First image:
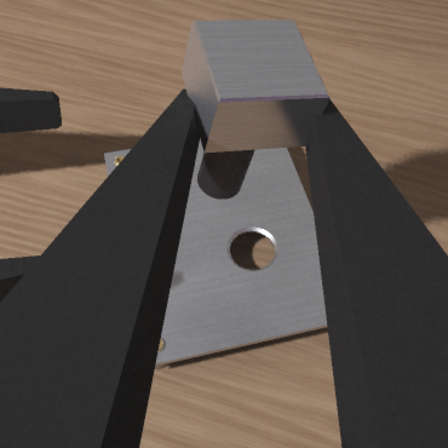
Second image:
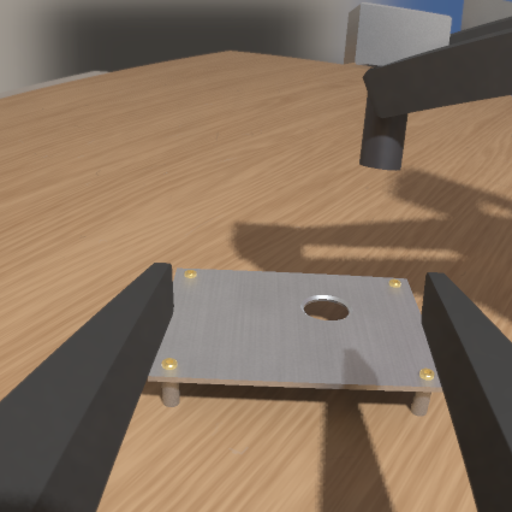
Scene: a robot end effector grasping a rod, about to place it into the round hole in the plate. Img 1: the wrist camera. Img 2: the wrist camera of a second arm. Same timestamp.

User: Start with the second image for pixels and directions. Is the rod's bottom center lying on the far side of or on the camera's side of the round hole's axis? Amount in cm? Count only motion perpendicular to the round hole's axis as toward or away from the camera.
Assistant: Camera's side, 1.34 cm
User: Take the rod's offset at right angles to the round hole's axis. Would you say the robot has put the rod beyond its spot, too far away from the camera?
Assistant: No
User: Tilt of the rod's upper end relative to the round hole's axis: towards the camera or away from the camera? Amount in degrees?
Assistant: Away, 10°
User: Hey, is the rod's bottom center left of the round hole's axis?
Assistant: No
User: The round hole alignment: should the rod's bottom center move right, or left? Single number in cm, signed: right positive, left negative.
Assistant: -1.13
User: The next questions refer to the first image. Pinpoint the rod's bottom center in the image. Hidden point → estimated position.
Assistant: (219, 180)
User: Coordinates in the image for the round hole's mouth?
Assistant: (252, 248)
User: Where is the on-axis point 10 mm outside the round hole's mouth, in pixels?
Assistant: (254, 232)
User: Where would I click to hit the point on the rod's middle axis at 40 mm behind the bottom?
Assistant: (256, 67)
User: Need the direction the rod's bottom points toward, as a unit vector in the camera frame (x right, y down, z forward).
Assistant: [-0.19, 0.61, 0.77]
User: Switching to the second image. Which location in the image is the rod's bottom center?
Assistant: (379, 166)
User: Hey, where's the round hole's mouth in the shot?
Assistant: (326, 307)
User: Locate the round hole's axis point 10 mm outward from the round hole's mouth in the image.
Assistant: (329, 280)
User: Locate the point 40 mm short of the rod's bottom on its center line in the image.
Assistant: (396, 24)
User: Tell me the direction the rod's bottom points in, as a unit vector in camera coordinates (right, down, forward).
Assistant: [-0.09, 0.92, 0.39]
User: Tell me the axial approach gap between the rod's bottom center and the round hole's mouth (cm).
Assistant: 5.33 cm
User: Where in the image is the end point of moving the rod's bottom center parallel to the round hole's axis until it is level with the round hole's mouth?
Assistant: (359, 332)
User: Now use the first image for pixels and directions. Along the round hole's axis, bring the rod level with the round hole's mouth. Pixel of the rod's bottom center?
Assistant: (215, 280)
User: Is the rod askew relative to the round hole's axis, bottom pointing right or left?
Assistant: Left
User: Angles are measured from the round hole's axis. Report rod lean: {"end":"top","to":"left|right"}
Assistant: {"end":"top","to":"right"}
